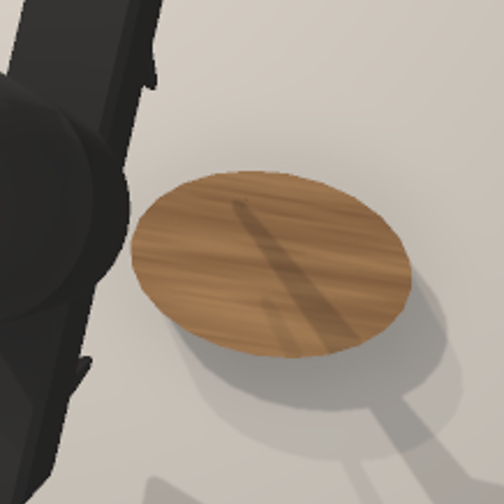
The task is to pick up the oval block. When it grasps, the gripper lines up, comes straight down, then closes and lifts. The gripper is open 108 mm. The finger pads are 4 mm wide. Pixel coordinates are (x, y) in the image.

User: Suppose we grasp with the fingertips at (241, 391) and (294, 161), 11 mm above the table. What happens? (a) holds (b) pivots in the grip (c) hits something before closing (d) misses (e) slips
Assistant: a
